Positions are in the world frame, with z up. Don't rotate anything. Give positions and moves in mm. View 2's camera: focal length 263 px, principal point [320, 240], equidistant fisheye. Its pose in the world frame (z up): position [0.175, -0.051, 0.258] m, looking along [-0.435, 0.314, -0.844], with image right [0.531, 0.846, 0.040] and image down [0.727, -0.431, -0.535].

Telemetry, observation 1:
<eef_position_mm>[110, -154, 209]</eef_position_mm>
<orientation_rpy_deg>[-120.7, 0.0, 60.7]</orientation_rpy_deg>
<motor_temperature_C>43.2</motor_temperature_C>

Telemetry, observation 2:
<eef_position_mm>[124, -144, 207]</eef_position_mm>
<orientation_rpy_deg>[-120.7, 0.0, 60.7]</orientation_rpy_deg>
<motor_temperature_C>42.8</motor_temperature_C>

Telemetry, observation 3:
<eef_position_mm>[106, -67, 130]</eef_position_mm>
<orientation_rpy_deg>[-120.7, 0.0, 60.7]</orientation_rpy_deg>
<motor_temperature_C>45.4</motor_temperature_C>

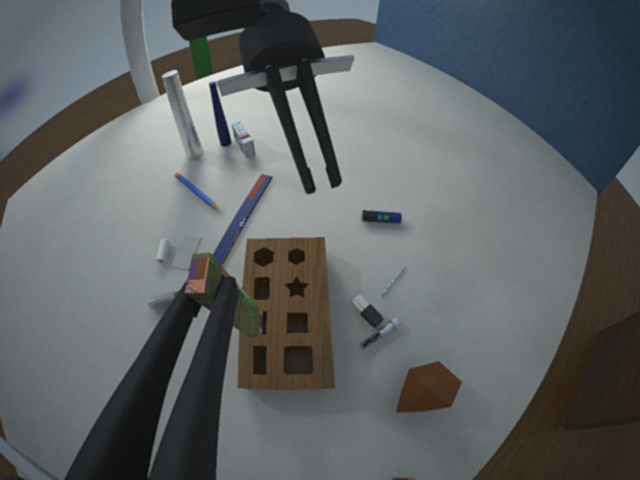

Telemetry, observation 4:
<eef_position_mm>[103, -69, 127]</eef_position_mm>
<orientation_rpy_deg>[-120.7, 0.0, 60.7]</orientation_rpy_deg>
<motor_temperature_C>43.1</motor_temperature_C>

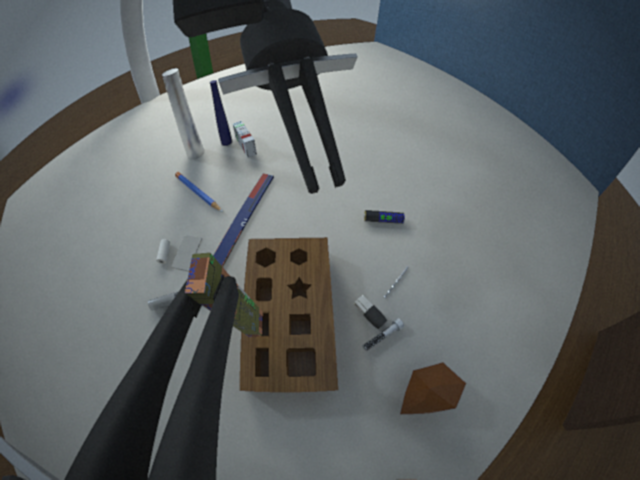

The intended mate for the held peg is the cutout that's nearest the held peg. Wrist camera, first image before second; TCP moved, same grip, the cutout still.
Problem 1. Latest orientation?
[-120.7, 0.0, 60.7]
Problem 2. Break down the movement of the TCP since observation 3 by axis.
[-3, -2, -3]
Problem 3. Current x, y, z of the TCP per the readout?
[103, -69, 127]
